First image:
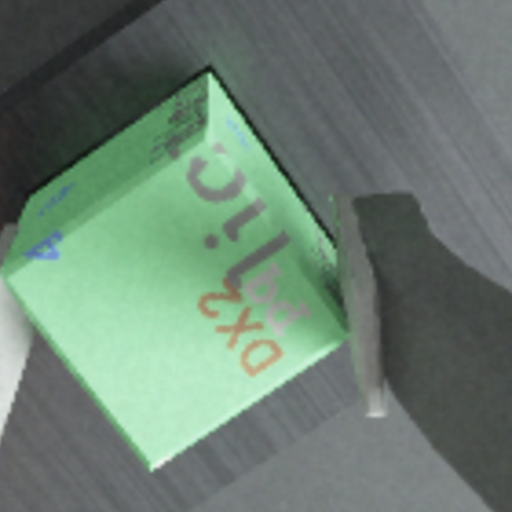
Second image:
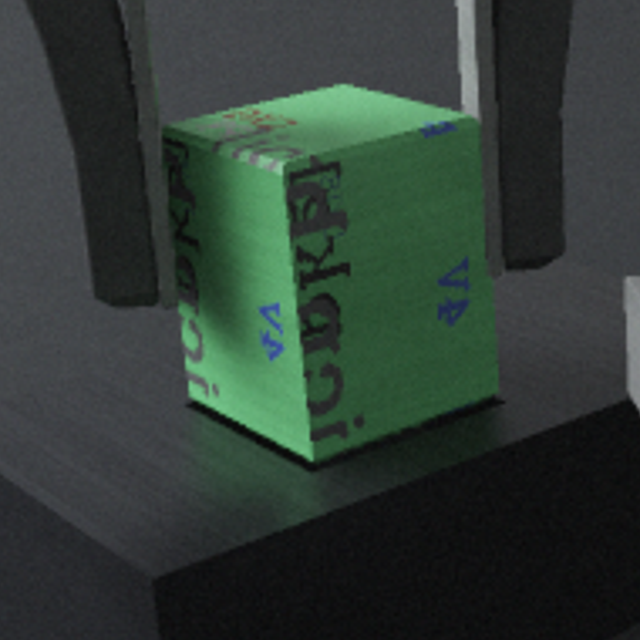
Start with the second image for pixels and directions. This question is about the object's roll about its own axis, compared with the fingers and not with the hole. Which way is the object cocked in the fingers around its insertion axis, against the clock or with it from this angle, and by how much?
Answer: Against the clock, 30°
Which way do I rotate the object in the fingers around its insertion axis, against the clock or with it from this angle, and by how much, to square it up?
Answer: With the clock, 30°
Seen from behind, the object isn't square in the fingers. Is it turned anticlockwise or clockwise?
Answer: anticlockwise
